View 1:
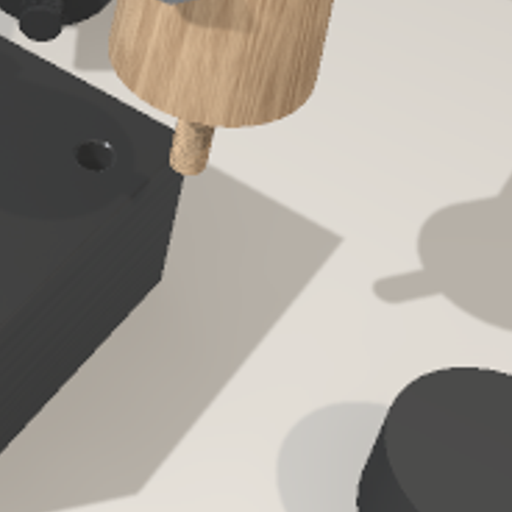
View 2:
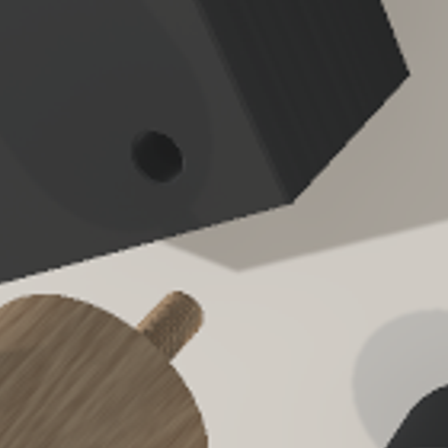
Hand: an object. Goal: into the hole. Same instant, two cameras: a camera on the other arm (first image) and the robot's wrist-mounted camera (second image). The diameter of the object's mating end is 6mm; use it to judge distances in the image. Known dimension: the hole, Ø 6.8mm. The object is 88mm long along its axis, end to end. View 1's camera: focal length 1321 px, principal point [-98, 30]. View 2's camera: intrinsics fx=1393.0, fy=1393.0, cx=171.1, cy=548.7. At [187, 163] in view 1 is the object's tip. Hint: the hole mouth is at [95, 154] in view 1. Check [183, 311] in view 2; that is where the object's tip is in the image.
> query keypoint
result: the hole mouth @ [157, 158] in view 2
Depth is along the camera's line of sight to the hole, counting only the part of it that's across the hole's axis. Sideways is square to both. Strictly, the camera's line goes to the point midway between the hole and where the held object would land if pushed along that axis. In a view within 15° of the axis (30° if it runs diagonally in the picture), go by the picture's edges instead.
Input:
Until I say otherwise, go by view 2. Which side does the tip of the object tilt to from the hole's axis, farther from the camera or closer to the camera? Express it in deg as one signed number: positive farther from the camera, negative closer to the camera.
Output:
0
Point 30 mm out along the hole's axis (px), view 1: [116, 18]
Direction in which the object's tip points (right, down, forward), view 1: [-0.02, 0.77, 0.64]
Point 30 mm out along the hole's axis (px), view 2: [23, 280]
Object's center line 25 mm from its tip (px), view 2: [78, 425]
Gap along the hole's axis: 8.9 mm
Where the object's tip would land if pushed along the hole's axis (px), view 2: [217, 275]
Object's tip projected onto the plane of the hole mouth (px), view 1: [179, 201]
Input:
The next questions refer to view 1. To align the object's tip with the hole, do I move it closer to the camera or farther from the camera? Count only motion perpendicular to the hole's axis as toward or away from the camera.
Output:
Farther
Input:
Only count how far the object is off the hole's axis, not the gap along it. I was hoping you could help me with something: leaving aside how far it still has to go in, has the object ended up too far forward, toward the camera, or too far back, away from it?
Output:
forward
